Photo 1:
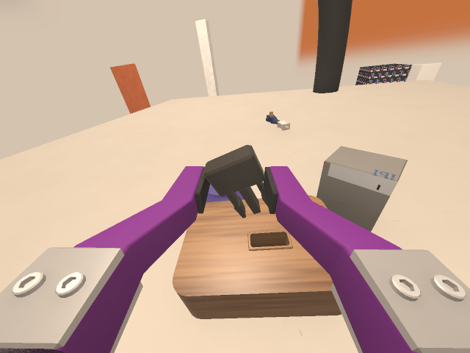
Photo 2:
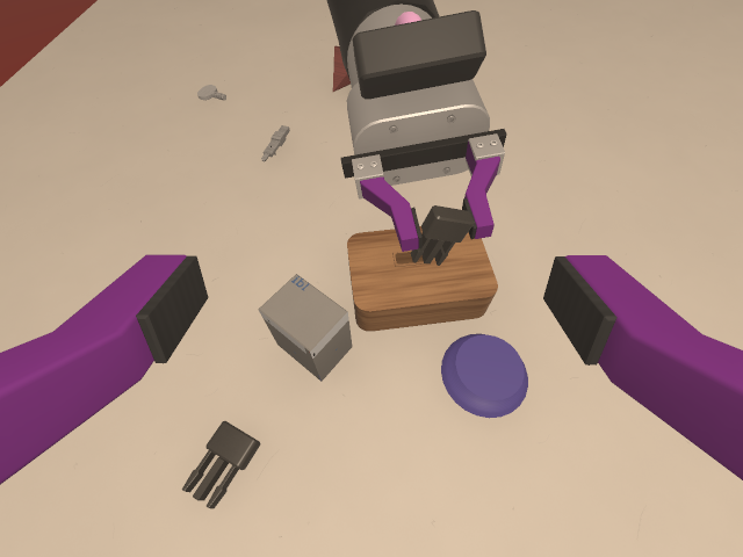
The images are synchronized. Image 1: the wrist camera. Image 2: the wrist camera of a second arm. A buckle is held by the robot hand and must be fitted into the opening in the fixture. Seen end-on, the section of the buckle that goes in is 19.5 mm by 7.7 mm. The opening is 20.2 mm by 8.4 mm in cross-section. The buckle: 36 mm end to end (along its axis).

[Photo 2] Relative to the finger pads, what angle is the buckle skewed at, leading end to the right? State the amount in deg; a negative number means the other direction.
-25
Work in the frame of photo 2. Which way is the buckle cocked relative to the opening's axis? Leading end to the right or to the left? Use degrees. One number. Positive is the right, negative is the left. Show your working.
Leading end at [425, 259]
30 mm back along its center line: [448, 222]
If it were straight, that would be at [431, 226]
The difference has a component of 16.5 px to the right
At about 1.93 px/mm, that's 16.5 / 1.93 = 8.5 mm
Its back end leans asin(8.5 / 30) = 16° that way, so its leading end points to the left
Final answer: -16
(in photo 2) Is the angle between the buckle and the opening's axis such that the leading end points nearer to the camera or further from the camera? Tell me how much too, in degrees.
nearer, 12 degrees
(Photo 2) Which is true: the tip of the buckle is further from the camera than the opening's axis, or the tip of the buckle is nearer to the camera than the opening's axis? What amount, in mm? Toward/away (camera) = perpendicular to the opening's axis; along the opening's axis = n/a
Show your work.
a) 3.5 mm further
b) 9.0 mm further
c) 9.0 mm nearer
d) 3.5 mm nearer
Photo 2: leading end at [425, 259], opening at [411, 257]
Photo 1: leading end at [256, 208], opening at [269, 239]
Let g be the gap along the axis, d the offset away from photo 2's camera, and s the offset to the right in photo 2
s ≈ 8.3 mm
In photo 2 it looks -0.3 mm out along the axis: 0.58 g + 0.81 d - 0.02 s = -0.3
In photo 1 it looks 15.5 mm out along the axis: 0.58 g - 0.81 d + 0.13 s = 15.5
Solving: g = 12.3 mm, d = -9.0 mm
Final answer: c
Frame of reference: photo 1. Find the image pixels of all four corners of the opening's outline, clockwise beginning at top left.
[249, 233], [286, 231], [290, 245], [250, 247]
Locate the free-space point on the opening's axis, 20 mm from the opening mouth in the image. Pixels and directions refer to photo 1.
[269, 212]
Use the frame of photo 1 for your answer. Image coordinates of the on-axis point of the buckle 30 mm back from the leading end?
[232, 169]
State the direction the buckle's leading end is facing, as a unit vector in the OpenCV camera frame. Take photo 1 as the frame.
[0.43, 0.69, 0.58]
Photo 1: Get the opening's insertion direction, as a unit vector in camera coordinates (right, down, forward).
[0.11, 0.83, 0.55]
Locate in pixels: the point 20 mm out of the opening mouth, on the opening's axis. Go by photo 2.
[414, 237]
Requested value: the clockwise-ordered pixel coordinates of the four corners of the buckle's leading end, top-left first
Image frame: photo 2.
[410, 252], [436, 256], [440, 265], [413, 262]
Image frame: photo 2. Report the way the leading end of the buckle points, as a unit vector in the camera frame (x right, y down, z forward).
[-0.31, 0.62, 0.72]
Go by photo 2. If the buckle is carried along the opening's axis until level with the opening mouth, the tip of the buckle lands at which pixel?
[422, 271]
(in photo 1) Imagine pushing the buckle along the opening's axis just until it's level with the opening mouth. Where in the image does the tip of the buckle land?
[257, 223]
